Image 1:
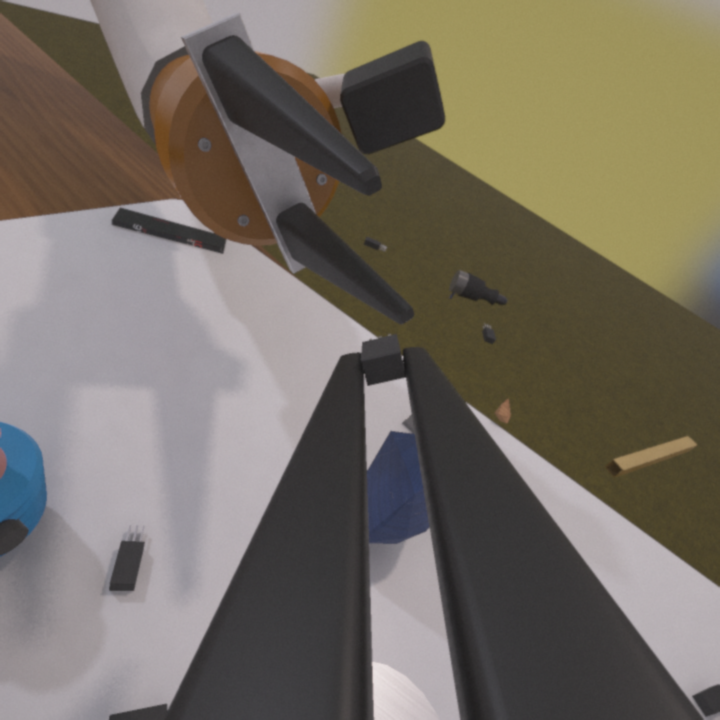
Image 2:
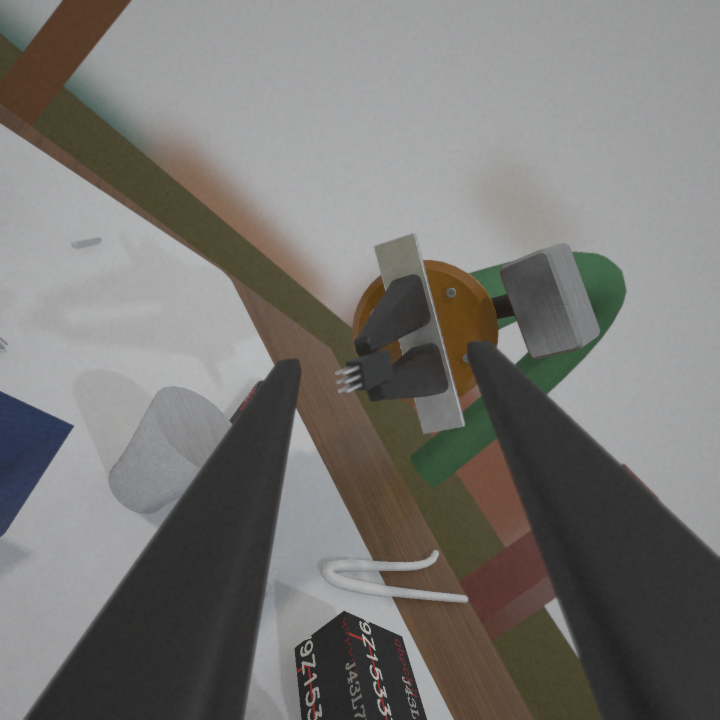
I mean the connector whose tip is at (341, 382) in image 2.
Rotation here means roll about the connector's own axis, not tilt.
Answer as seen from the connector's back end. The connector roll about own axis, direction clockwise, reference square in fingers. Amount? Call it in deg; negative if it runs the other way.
-8
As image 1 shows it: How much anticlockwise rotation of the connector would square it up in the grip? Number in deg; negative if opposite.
-8
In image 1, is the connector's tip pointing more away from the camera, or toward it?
Away
